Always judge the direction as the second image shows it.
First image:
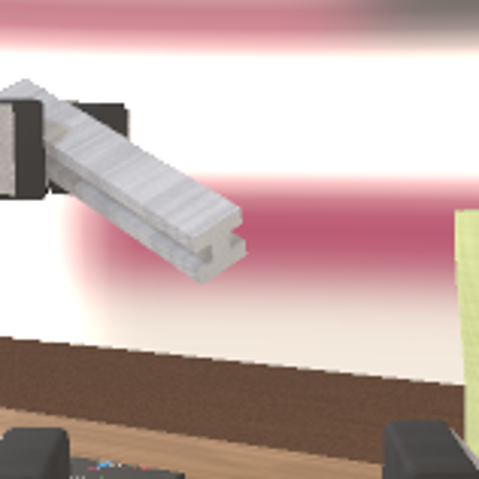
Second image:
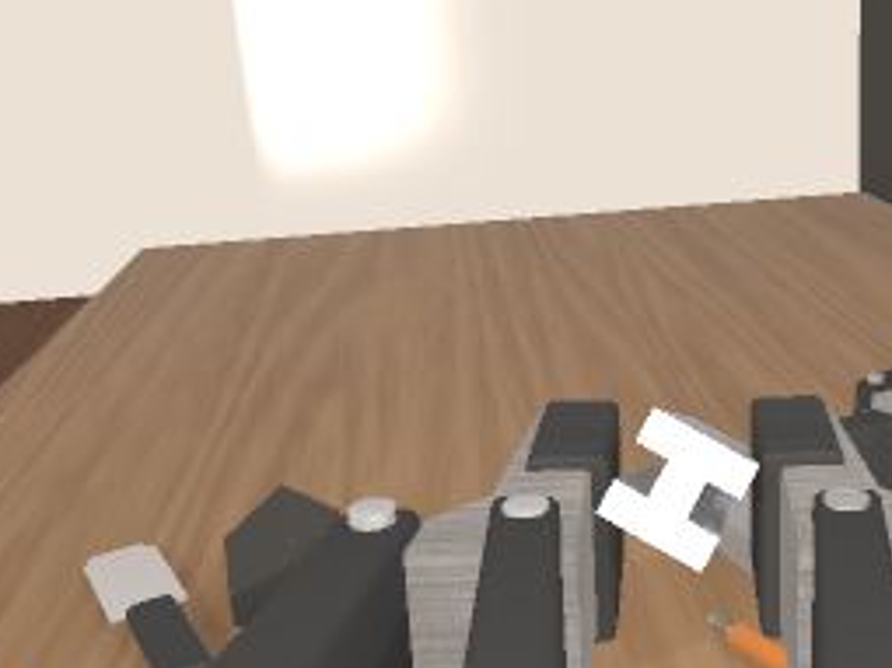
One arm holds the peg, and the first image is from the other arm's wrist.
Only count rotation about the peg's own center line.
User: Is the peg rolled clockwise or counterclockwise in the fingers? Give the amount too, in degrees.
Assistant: clockwise, 30°
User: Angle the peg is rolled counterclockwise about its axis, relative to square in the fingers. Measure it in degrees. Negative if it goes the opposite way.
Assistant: -30
